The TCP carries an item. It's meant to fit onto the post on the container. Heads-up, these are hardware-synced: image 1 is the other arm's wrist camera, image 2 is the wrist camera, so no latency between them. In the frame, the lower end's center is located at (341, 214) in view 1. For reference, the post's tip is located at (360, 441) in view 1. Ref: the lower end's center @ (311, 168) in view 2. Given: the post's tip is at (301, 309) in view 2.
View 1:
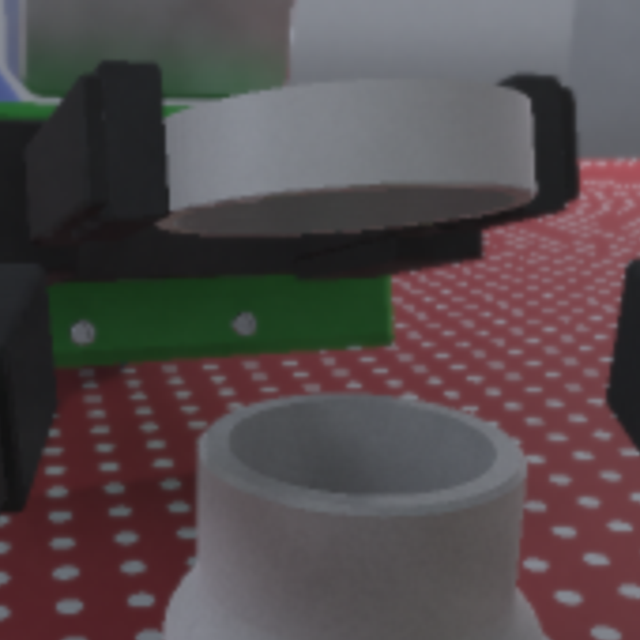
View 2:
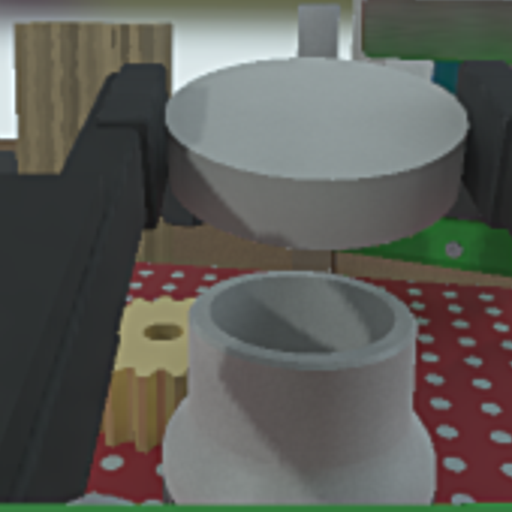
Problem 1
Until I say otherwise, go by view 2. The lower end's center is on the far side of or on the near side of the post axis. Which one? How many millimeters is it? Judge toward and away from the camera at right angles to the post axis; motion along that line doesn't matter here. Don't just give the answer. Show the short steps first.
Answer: View 2: lower end at (311, 168), post at (301, 309)
View 1: lower end at (341, 214), post at (360, 441)
Let g be the gap along the axis, d the offset away from view 2's camera, and s the offset to the right in view 2
s ≈ 1.0 mm
In view 2 it looks 23.0 mm out along the axis: 0.92 g + 0.4 d = 23.0
In view 1 it looks 28.7 mm out along the axis: 0.94 g - 0.33 d - 0.13 s = 28.7
Solving: g = 28.1 mm, d = -7.2 mm
=> 7.2 mm to the near side

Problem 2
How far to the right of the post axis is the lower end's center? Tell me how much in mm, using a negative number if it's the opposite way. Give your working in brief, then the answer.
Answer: Lower end at (311, 168), post at (301, 309)
Gap along the axis ≈ 28.2 mm
Pushed straight on, it lands at (306, 327)
Its miss has a component of 5.9 px right
Scale that way ≈ 5.62 px/mm
Offset = 5.9 / 5.62 = 1.0 mm
=> 1.0

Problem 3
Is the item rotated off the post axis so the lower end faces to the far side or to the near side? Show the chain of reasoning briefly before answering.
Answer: If it were straight, the item would be seen about 78° from end-on
It's seen about 62° from end-on
Its rear end leans 78 - 62 = 16° to the near side, so its lower end points to the far side
=> Far side

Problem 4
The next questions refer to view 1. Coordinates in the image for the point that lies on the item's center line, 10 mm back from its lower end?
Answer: (336, 135)

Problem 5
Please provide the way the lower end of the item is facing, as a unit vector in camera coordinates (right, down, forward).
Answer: [0.06, 1.00, 0.01]

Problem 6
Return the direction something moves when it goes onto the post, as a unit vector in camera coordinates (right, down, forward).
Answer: [-0.01, 0.96, 0.27]

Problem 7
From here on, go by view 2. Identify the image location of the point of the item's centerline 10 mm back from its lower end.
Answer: (313, 114)

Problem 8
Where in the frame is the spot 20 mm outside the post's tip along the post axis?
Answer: (304, 204)

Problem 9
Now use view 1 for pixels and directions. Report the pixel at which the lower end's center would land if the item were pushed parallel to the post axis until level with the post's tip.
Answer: (333, 423)

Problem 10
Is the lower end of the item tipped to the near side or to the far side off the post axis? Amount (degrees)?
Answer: 15 degrees to the near side
